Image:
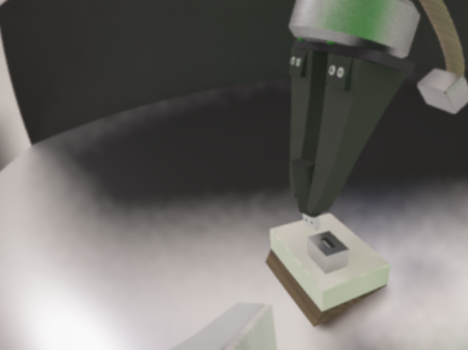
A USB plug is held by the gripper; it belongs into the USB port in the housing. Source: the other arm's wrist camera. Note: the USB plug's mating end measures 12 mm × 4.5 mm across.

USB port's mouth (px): (327, 242)
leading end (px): (312, 226)
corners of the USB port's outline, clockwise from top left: (319, 239), (326, 237), (336, 246), (329, 248)
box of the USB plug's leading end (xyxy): [304, 222, 321, 231]
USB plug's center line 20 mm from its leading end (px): (308, 201)
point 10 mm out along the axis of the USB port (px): (328, 229)
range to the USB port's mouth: 22.1 cm
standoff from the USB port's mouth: 2.8 mm
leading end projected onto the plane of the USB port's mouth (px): (312, 230)
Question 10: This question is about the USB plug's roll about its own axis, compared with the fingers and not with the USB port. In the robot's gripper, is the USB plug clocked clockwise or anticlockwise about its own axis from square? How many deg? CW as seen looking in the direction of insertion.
Hard to tell from this view: somewhere between 10° anticlockwise and 38° anticlockwise. I'd look again from closer, or from another side.
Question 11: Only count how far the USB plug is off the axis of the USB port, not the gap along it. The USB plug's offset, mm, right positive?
-10.6 mm
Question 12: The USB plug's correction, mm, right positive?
10.6 mm
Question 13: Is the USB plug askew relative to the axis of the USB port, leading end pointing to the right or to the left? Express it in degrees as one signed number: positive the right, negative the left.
9
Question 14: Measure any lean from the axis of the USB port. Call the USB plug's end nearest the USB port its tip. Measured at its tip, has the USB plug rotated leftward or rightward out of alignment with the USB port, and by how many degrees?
Rightward, 9°
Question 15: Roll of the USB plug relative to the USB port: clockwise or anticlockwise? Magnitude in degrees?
Hard to tell from this view: probably between 0° and 28° anticlockwise. I'd look again from closer, or from another side.
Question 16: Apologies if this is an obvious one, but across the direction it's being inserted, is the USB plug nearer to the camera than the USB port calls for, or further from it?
further
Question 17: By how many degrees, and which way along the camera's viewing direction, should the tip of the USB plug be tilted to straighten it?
4° toward the camera
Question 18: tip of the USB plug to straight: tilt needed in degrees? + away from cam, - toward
-4°
